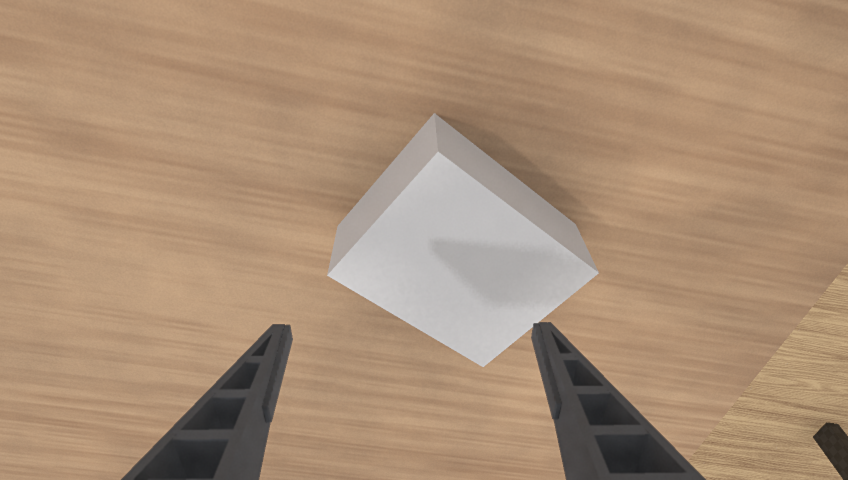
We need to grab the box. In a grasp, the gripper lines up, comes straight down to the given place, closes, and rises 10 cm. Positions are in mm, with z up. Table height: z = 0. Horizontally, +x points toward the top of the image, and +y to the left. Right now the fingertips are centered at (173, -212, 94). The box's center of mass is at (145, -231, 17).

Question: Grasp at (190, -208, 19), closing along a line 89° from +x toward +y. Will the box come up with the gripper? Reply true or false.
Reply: false
